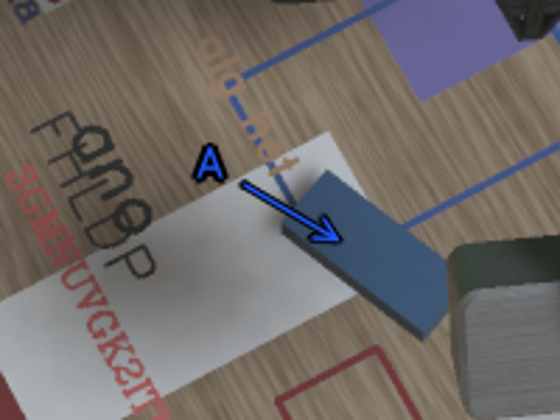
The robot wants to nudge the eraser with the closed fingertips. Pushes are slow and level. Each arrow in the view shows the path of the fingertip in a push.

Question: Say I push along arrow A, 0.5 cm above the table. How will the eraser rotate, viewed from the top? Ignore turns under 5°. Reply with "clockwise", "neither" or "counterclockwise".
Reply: neither
